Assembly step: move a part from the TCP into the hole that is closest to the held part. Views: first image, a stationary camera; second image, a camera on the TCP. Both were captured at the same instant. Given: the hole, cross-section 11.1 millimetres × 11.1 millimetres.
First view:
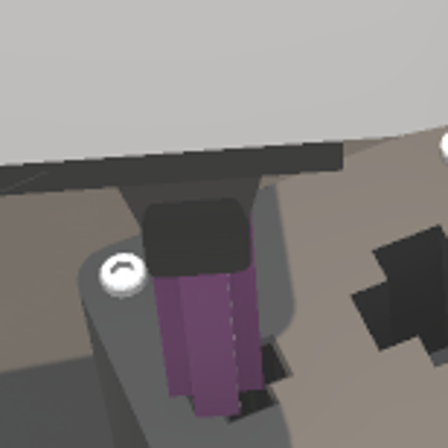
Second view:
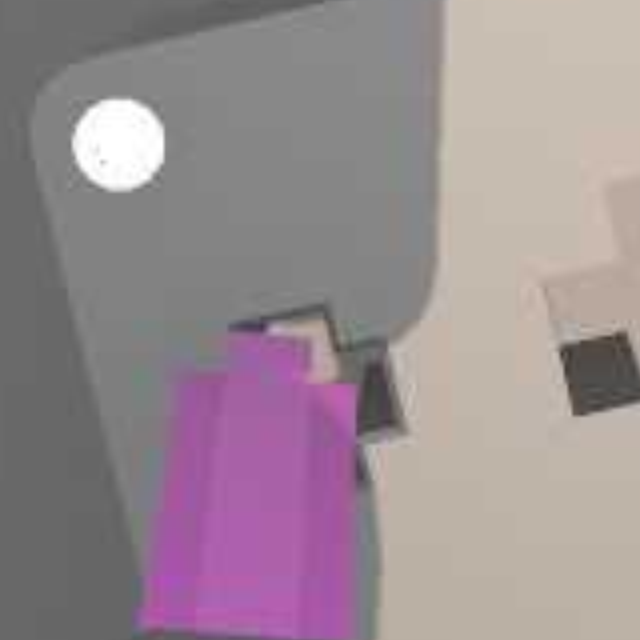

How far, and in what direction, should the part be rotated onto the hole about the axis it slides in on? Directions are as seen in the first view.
19 degrees counterclockwise
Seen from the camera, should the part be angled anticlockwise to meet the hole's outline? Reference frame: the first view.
Yes
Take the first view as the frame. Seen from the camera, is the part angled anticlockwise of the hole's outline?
No
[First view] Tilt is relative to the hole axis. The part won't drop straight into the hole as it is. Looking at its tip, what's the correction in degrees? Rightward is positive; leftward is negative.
+2°
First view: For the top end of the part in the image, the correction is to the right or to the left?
left
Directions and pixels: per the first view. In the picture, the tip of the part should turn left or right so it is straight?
right
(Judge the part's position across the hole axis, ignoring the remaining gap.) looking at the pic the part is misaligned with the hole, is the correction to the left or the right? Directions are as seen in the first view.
to the right
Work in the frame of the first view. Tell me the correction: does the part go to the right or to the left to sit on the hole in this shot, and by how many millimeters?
To the right, 2 millimeters
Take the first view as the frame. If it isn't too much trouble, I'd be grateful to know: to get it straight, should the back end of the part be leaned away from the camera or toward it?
Away
